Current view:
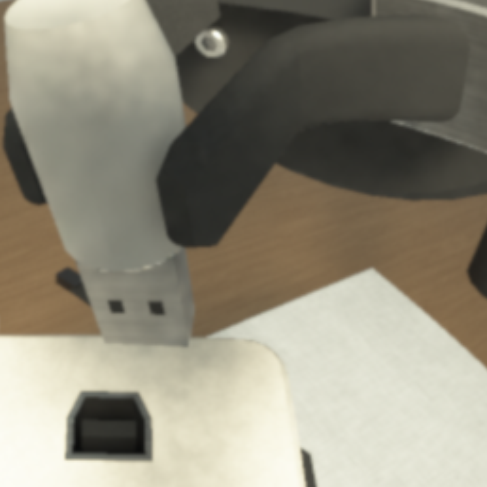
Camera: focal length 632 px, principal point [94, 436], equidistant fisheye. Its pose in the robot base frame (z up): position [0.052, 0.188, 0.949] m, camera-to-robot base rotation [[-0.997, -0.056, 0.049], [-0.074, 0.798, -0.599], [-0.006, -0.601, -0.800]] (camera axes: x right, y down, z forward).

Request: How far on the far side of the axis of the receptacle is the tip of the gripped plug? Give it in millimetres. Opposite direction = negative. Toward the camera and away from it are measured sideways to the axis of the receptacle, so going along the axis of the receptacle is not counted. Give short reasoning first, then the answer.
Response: Tip at [152, 316], receptacle at [109, 425]
Gap along the axis ≈ 17.9 mm
Pushed straight in, it lands at [142, 412]
Its miss has a component of 14.6 px further from the camera
Scale that way ≈ 7.27 px/mm
Offset = 14.6 / 7.27 = 2.0 mm
=> 2.0
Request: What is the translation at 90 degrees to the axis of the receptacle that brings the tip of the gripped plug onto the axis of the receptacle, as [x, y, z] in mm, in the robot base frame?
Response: [3.9, 2.0, -0.3]
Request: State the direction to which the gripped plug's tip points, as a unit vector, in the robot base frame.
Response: [-0.20, -0.15, -0.97]
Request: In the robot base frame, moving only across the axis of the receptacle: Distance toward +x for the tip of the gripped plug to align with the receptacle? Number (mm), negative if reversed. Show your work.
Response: Move to the right ≈ -3.9 mm, along [-1.00, 0.01, -0.01]
Move further from the camera ≈ -2.0 mm, along [-0.01, -0.99, 0.14]
x: -3.9 × -1.0 + -2.0 × -0.01 = 3.9 mm
=> 3.9
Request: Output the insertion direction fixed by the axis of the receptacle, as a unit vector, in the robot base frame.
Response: [0.01, -0.14, -0.99]
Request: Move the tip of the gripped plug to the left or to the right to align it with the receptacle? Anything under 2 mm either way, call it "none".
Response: Left
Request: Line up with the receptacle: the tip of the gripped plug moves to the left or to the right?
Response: Left
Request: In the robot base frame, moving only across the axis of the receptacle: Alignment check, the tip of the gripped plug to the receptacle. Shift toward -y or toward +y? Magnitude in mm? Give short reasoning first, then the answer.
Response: Move to the right ≈ -3.9 mm, along [-1.00, 0.01, -0.01]
Move further from the camera ≈ -2.0 mm, along [-0.01, -0.99, 0.14]
y: -3.9 × 0.01 + -2.0 × -0.99 = 1.9 mm
=> 1.9 mm +y
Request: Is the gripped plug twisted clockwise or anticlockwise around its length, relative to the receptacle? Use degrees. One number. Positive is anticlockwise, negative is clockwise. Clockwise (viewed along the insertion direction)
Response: -11
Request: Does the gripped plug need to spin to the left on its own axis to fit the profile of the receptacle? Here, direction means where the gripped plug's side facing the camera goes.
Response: No
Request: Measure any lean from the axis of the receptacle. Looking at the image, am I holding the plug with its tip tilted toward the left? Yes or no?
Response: No
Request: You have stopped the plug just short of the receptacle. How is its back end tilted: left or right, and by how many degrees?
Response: Left, 12°
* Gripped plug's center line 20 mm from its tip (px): [110, 146]
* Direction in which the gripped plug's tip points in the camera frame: [0.22, 0.47, 0.85]
